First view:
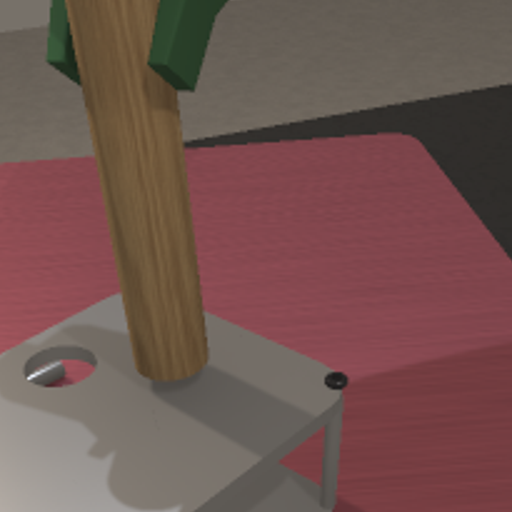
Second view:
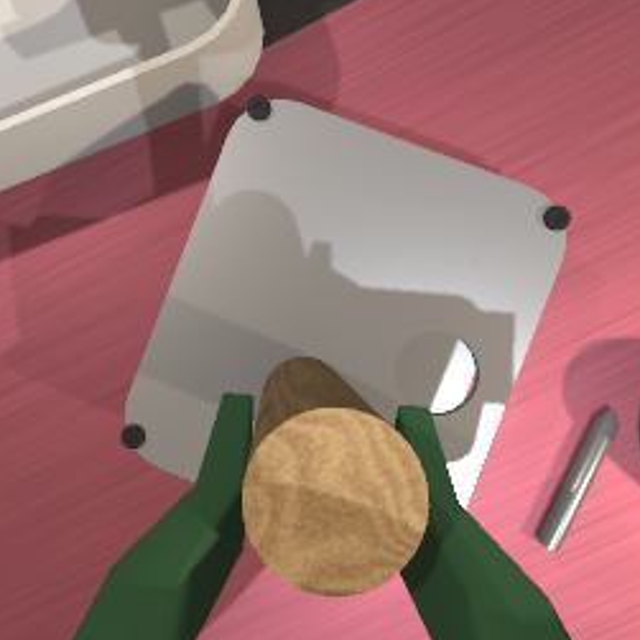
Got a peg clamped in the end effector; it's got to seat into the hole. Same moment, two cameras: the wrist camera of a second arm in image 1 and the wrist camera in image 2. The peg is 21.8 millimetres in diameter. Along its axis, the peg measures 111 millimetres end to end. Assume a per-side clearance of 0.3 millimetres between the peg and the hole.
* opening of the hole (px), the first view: (60, 365)
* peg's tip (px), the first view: (171, 358)
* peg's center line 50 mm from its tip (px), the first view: (146, 196)
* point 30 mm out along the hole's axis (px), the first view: (44, 277)
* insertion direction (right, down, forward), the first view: [0.05, 0.77, 0.64]
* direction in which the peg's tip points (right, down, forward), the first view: [0.12, 0.75, 0.65]
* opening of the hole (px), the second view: (436, 373)
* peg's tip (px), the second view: (303, 398)
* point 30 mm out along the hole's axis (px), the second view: (456, 388)
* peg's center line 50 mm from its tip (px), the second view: (312, 426)
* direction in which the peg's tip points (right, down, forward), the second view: [0.02, 0.05, 1.00]
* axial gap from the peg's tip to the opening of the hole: 5.9 mm
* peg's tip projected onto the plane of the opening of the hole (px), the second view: (304, 395)
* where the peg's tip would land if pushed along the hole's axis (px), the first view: (172, 375)

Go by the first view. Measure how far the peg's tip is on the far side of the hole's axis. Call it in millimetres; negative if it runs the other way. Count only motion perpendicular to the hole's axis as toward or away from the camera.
-12.6

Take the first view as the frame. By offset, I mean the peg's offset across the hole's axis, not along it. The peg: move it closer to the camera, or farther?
Farther

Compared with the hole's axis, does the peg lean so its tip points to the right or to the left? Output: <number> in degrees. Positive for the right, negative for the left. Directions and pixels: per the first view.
+4

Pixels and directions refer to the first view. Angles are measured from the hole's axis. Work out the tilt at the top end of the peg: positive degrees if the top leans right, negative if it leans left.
-4°
